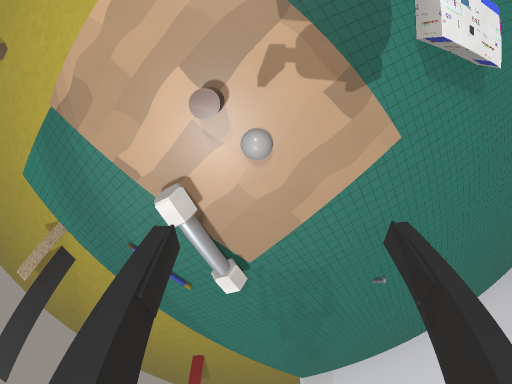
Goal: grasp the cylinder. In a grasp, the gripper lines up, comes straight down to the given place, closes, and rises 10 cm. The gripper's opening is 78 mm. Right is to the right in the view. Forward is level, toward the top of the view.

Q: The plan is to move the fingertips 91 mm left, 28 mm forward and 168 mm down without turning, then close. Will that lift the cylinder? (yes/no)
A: no

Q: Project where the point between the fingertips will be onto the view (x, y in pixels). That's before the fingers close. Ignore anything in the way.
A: (179, 102)

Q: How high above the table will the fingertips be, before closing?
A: 10 mm
